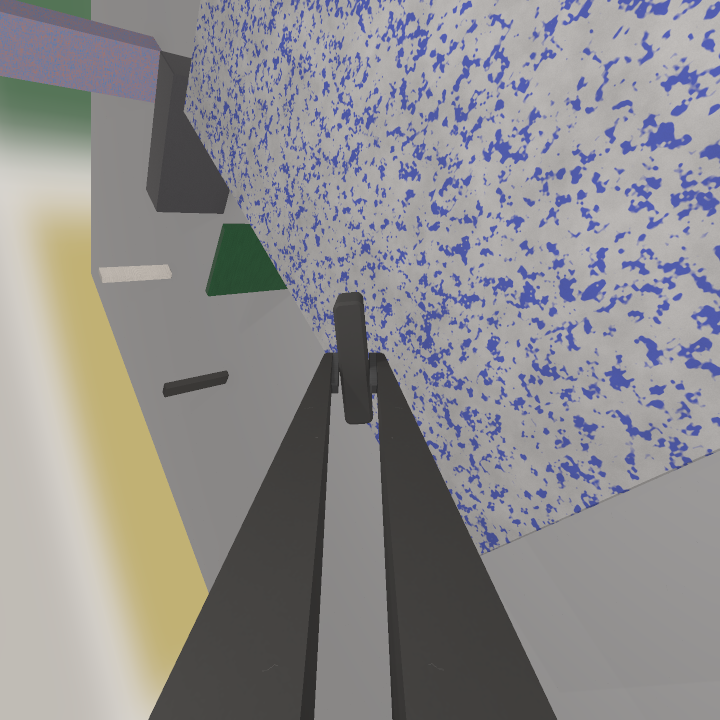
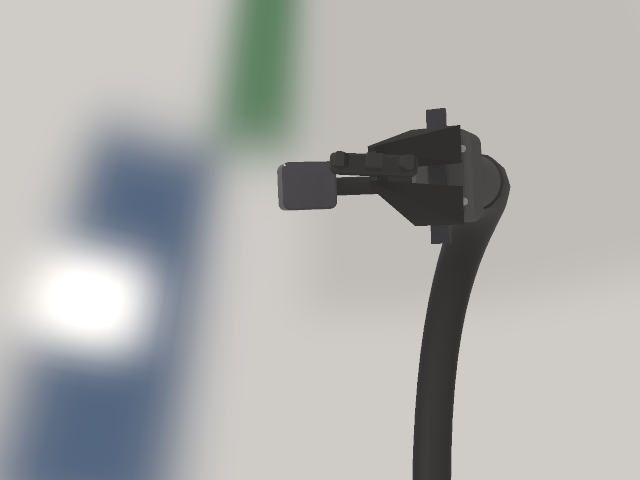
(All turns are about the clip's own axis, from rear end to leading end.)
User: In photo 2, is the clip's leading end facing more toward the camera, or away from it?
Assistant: Toward
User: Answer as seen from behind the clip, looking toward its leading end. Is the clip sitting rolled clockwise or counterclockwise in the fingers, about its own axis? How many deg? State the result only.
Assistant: 5.6 degrees counterclockwise
